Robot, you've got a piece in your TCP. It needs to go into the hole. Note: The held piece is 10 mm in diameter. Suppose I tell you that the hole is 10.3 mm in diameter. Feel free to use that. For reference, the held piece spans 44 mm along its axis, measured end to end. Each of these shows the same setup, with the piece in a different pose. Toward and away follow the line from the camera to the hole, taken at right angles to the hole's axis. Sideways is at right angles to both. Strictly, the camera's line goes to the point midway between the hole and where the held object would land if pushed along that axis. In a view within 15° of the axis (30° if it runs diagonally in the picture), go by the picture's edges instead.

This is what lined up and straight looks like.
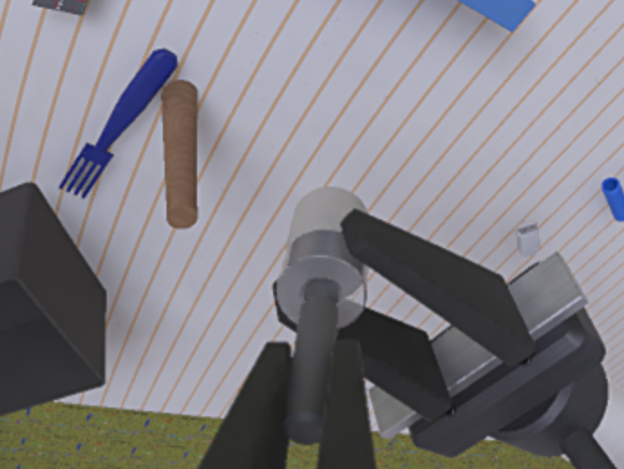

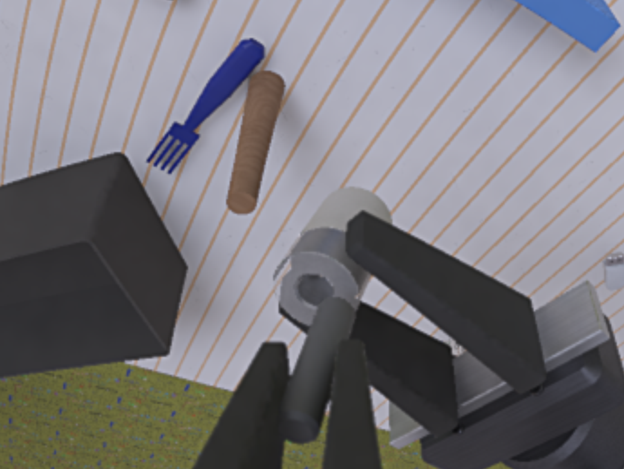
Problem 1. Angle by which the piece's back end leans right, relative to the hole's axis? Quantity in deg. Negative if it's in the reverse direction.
+4
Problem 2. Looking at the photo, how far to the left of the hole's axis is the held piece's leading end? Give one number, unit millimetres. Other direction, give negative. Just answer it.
-7.5

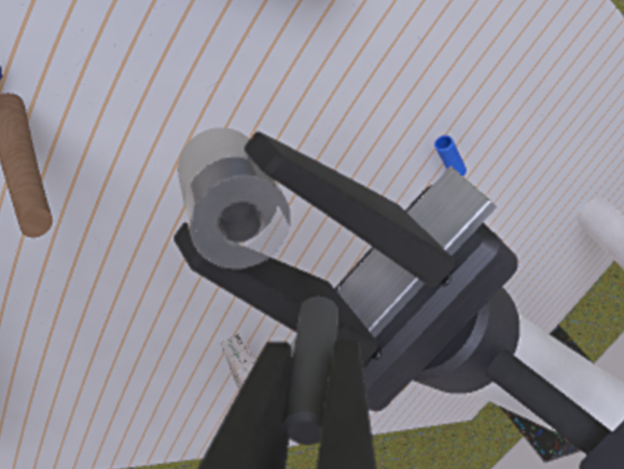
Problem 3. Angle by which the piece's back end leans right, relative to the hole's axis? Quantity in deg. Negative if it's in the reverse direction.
-19
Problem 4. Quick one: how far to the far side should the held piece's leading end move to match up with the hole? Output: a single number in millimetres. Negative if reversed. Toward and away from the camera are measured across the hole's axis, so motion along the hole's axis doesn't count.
-30.1
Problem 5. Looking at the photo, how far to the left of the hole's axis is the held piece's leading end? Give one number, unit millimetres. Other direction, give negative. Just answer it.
-8.6

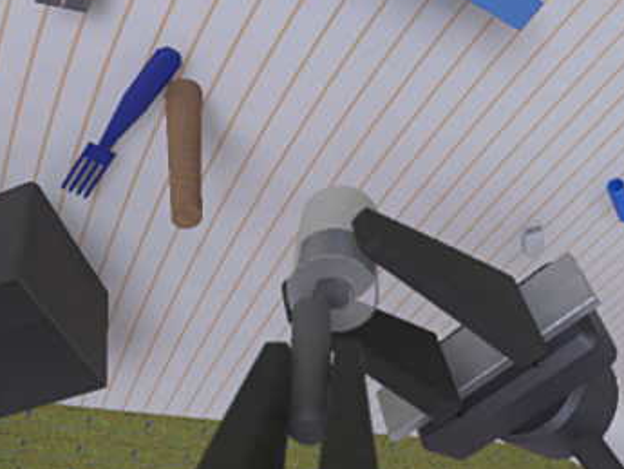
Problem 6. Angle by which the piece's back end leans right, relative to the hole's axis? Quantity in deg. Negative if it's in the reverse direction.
+4
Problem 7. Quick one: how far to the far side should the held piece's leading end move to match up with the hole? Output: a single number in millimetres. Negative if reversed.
-2.6
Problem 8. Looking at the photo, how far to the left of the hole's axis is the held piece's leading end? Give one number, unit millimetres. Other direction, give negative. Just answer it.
+5.0

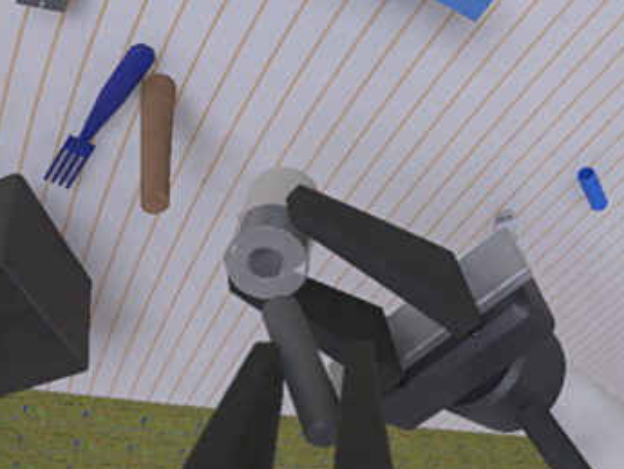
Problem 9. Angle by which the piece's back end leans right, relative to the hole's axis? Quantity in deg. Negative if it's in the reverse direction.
+21
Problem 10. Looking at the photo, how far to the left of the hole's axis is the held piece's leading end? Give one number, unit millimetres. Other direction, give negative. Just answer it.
-6.2

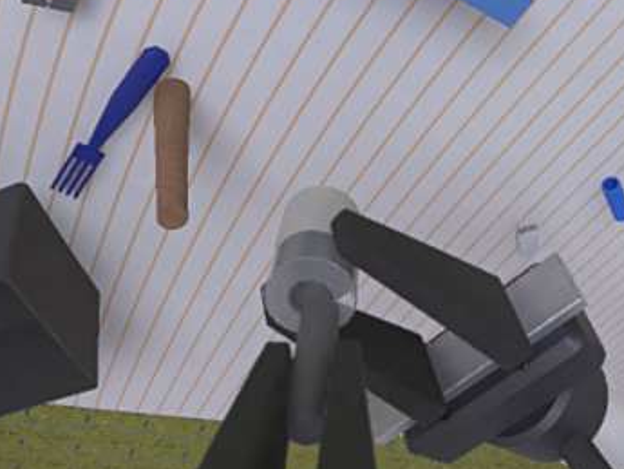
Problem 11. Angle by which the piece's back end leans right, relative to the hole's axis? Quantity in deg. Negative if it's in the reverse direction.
-1
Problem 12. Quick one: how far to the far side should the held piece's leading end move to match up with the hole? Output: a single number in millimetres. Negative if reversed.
-2.4
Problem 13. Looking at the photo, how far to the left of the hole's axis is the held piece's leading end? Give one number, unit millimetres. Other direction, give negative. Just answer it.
-3.3

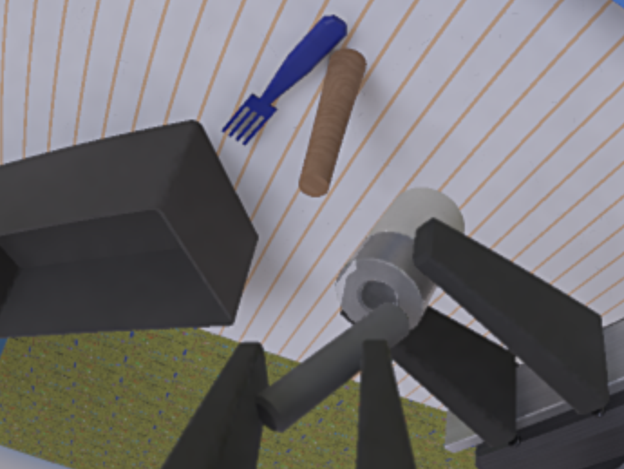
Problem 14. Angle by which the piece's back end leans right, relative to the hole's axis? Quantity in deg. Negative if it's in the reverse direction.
-19
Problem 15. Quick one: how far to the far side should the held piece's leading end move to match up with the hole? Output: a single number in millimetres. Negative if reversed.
+3.6
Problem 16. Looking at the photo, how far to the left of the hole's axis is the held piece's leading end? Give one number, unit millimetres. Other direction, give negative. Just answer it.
-6.8

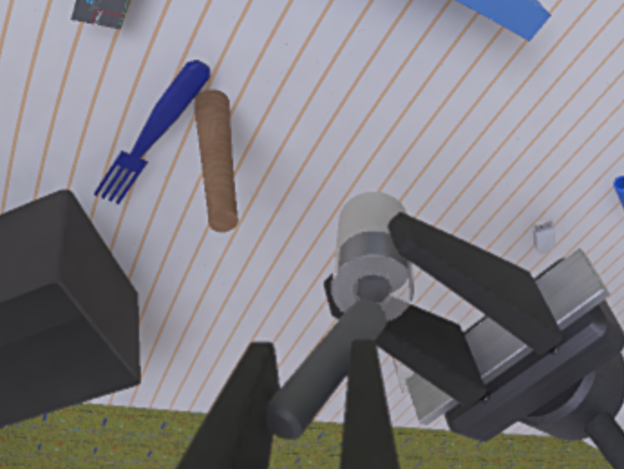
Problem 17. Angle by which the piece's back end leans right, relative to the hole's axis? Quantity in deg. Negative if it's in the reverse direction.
-26
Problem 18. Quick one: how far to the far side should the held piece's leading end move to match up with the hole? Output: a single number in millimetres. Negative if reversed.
+9.7
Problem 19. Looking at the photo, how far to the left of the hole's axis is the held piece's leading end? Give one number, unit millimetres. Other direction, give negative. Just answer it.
+0.4
